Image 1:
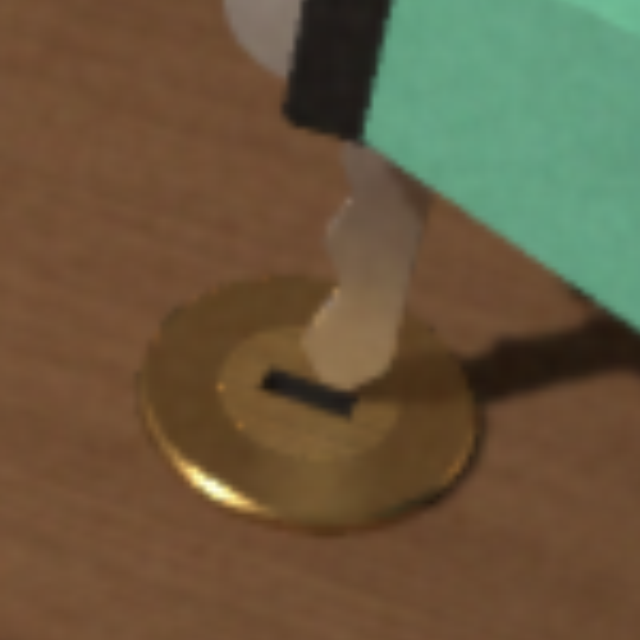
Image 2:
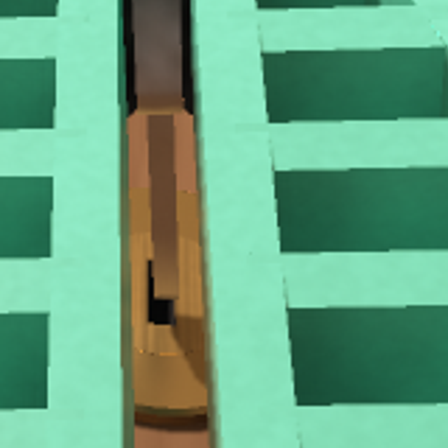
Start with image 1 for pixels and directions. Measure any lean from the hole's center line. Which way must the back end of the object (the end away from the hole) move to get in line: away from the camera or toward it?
Away from the camera
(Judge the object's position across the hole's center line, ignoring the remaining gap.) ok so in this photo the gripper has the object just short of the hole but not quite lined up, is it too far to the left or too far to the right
too far to the right
